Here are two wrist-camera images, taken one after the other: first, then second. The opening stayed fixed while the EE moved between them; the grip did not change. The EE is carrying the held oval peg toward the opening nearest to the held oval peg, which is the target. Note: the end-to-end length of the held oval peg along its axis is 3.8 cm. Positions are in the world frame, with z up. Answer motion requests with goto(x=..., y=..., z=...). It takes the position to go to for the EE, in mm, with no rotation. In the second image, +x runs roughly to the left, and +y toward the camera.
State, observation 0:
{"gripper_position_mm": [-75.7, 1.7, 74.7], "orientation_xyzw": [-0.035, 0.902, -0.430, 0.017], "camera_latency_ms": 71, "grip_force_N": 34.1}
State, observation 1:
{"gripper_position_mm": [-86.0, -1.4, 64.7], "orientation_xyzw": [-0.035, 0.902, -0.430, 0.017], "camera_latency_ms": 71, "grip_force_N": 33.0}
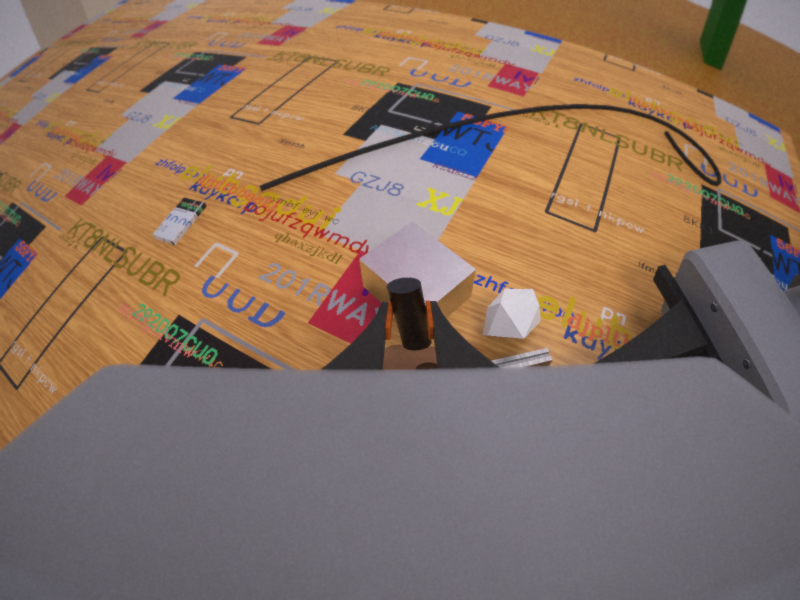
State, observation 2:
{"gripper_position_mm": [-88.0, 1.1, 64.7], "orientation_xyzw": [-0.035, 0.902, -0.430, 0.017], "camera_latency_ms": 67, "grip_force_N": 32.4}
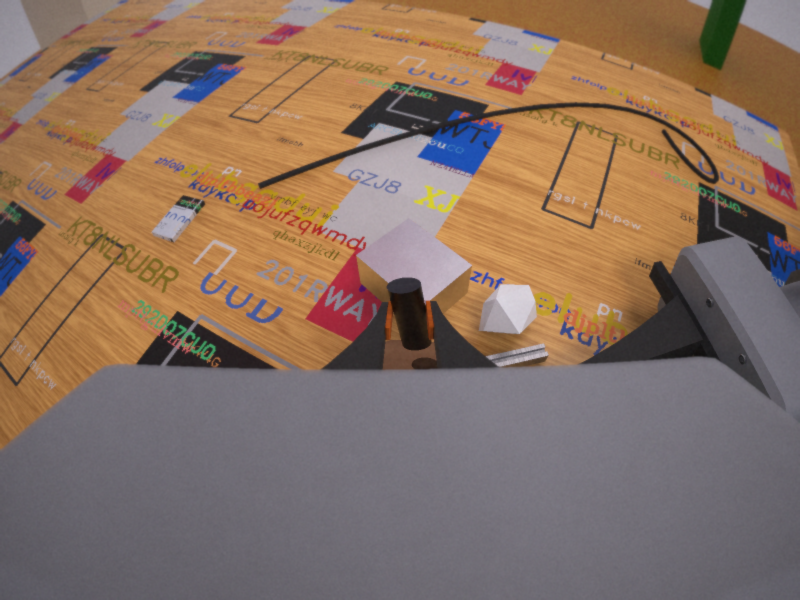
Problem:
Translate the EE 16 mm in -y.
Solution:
goto(x=-88.0, y=-14.9, z=64.7)

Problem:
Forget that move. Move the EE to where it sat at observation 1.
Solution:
goto(x=-86.0, y=-1.4, z=64.7)
